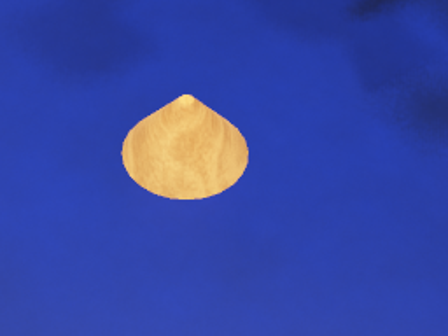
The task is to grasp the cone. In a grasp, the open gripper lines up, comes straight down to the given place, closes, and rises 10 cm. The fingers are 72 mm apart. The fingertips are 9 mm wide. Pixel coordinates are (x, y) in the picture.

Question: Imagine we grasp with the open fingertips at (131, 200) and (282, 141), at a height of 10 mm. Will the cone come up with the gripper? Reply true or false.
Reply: false
